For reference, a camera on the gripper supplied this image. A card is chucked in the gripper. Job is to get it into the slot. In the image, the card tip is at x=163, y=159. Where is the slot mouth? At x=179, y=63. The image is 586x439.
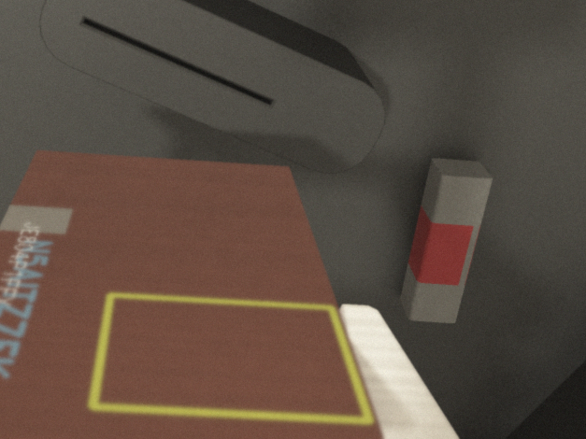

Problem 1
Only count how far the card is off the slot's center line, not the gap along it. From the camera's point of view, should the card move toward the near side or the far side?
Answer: Toward the near side.
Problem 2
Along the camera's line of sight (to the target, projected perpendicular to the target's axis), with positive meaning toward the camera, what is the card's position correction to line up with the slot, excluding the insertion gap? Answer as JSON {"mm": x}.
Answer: {"mm": 7.9}
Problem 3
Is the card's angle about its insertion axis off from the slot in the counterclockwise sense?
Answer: Yes.
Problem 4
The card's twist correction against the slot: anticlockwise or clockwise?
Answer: The twist correction is clockwise.
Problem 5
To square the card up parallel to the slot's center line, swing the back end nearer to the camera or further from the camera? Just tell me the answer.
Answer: Further
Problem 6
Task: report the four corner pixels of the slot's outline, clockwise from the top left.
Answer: x=87, y=20, x=270, y=100, x=267, y=104, x=85, y=25
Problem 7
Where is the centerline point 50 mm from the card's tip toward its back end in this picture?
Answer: x=156, y=296
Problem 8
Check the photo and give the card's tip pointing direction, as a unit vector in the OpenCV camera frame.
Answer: [-0.02, -0.30, 0.96]
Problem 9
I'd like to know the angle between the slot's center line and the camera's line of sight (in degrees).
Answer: 19°
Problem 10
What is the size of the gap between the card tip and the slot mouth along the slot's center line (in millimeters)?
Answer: 40.0 mm
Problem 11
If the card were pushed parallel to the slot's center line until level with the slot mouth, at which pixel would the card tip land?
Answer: x=168, y=91
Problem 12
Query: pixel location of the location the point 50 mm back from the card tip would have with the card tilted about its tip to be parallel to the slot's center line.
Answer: x=152, y=313
